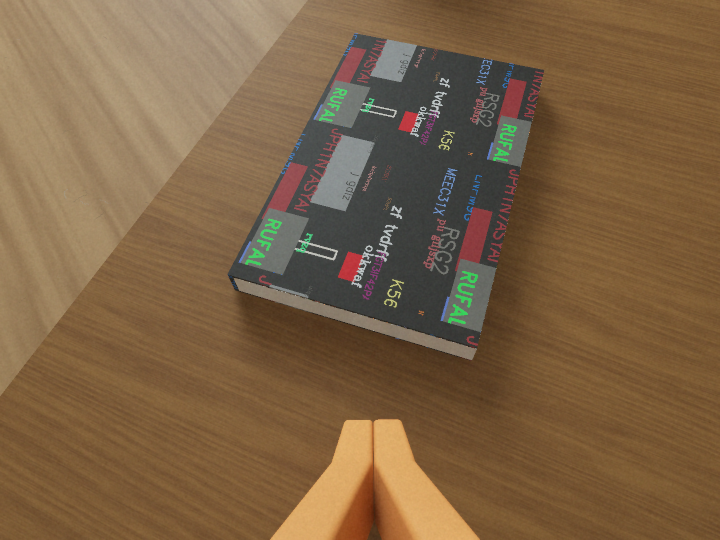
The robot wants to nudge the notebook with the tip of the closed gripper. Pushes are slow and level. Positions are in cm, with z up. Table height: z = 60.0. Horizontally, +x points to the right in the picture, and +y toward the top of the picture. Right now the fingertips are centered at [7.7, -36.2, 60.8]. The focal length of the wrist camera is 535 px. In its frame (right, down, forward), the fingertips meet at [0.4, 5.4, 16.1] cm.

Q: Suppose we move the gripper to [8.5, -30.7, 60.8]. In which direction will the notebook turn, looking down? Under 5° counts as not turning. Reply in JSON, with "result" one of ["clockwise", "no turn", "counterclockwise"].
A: {"result": "no turn"}

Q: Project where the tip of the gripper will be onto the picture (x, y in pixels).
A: [393, 288]

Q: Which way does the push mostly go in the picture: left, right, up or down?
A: up
